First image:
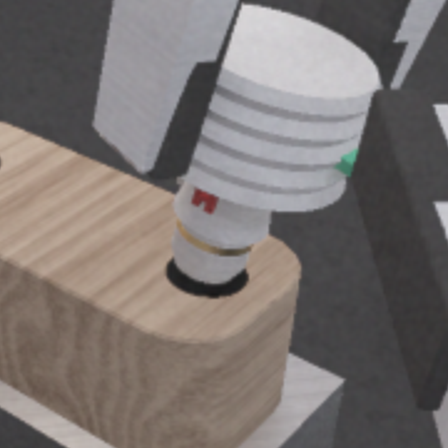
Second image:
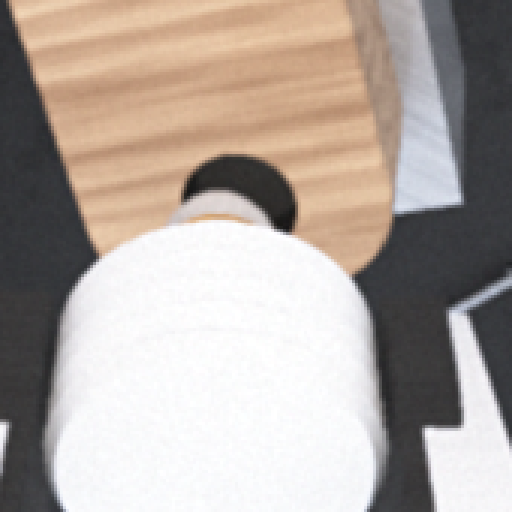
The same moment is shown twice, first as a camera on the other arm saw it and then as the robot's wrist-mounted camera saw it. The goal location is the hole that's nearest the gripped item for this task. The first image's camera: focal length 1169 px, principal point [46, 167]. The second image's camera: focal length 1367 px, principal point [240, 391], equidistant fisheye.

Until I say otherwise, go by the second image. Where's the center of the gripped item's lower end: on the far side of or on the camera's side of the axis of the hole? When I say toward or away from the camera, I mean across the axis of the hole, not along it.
far side
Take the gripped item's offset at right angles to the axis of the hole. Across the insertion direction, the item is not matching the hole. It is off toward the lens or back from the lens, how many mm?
Back from the lens, 1.7 mm.
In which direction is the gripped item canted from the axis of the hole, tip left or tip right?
left
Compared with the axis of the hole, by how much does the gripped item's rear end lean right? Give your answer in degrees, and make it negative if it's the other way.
10
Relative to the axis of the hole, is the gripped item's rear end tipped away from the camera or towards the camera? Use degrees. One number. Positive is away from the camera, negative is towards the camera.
4
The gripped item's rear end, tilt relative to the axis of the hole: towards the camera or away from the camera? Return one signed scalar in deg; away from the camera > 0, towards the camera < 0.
4
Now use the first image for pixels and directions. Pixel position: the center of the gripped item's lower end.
[203, 264]
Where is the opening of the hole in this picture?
[206, 273]
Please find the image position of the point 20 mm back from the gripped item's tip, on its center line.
[236, 170]
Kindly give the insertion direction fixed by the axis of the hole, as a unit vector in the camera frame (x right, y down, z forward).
[-0.02, 0.87, 0.50]
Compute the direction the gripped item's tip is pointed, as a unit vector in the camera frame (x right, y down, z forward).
[-0.21, 0.84, 0.50]
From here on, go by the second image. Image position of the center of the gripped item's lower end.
[218, 226]
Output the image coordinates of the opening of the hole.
[238, 207]
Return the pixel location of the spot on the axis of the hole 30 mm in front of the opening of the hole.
[198, 334]
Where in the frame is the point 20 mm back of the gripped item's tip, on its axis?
[216, 328]
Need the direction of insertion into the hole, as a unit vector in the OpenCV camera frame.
[0.15, -0.57, 0.81]
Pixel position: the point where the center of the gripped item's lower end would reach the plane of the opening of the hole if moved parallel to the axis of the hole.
[222, 214]
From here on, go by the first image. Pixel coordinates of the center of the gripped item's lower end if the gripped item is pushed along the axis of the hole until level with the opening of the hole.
[202, 280]
